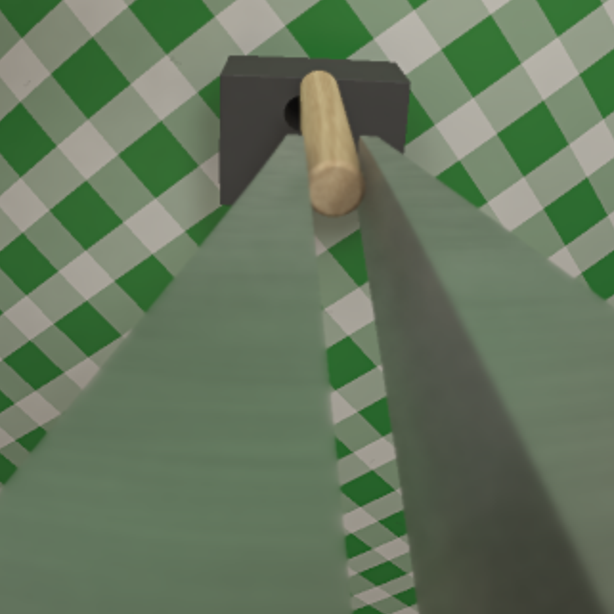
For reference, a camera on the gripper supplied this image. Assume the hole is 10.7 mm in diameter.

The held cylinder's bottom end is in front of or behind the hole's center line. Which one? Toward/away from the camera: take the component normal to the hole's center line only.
In front
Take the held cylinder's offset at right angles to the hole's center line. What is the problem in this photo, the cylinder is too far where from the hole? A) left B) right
B
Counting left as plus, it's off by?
-5.3 mm
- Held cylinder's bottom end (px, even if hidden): (318, 88)
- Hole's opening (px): (302, 113)
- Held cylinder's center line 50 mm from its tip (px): (327, 144)
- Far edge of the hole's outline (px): (304, 131)
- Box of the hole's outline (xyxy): [283, 95, 321, 131]
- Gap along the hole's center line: 1.7 mm
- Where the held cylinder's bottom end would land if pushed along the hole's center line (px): (318, 86)
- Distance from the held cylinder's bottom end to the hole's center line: 9.0 mm
